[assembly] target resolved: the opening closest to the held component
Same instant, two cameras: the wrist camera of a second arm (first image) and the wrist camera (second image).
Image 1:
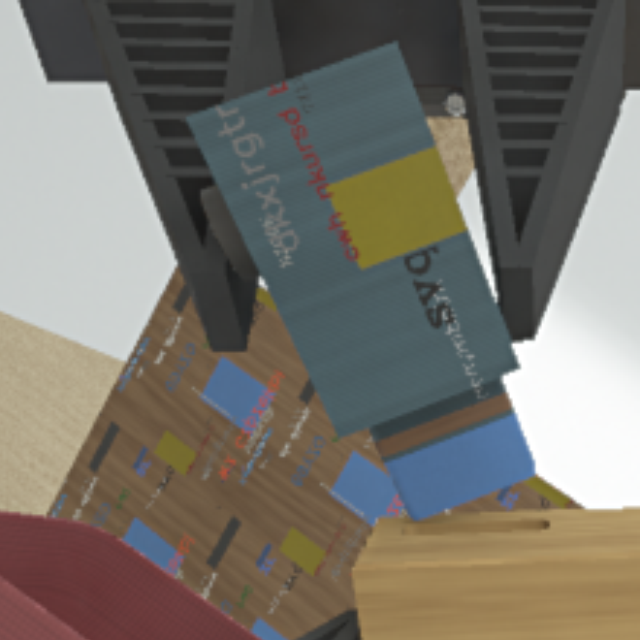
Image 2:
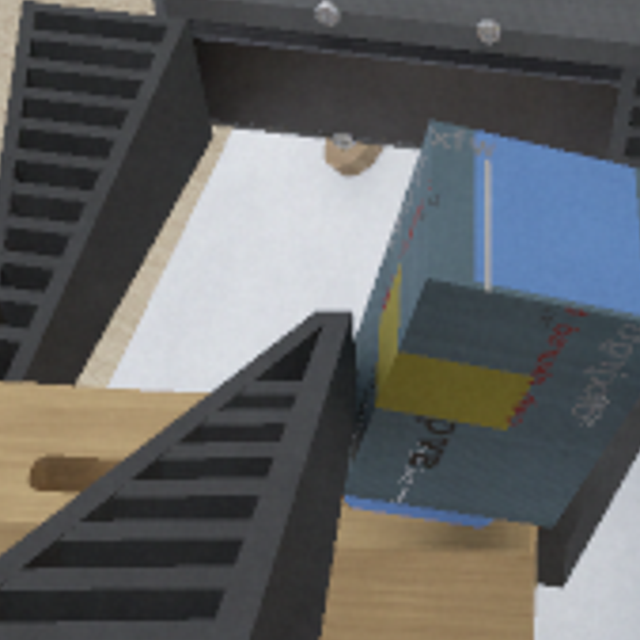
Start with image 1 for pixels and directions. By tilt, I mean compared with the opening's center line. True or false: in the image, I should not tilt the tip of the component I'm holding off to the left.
False
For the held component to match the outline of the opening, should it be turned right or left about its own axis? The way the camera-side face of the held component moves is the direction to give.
Left
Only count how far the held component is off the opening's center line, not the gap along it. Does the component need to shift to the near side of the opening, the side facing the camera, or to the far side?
near
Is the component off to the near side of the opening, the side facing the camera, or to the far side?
far
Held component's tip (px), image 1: (475, 495)
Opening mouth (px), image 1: (476, 527)
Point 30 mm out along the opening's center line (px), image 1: (458, 331)
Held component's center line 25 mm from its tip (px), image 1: (410, 343)
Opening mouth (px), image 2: (422, 494)
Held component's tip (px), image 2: (418, 502)
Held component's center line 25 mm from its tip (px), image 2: (466, 404)
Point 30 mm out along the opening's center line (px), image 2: (410, 365)
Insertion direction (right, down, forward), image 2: [-0.01, 0.58, 0.81]
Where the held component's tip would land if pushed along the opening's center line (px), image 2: (420, 518)
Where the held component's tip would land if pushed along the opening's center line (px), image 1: (477, 520)
